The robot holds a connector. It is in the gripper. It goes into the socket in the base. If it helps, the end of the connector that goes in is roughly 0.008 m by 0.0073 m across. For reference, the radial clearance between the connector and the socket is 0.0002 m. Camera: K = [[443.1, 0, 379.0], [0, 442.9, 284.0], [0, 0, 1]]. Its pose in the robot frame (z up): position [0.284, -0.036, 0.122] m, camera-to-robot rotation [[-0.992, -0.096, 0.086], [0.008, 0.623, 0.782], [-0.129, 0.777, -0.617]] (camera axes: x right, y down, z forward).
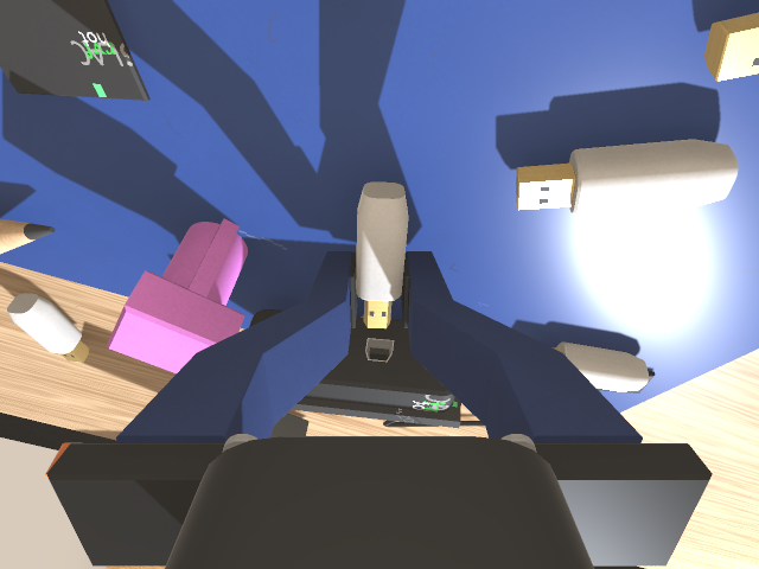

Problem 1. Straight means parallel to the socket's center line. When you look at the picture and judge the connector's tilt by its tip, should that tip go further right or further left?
The tip should go further right.
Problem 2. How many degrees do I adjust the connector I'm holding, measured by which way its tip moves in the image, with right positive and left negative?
6°
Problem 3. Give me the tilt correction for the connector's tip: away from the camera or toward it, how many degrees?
Away from the camera, 16°
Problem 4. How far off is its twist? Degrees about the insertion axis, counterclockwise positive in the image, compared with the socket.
+8
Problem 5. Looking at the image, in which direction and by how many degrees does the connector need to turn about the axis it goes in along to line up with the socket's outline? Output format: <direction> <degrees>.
clockwise 8
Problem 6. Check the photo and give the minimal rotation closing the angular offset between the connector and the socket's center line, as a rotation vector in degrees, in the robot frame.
[-16, -1, 3]
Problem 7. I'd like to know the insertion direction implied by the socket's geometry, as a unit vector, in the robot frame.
[-0.03, 1.00, 0.00]
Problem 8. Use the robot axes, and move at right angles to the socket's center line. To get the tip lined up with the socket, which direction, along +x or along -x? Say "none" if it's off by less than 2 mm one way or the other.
none
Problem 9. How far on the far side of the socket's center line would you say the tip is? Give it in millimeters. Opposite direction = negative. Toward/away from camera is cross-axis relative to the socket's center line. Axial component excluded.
-0.1
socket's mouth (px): (379, 349)
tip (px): (376, 320)
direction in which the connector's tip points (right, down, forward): [-0.04, 0.81, 0.58]
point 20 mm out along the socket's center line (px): (376, 315)
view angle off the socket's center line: 30 deg
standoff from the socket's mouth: 17.3 mm
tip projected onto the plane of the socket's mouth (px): (379, 350)
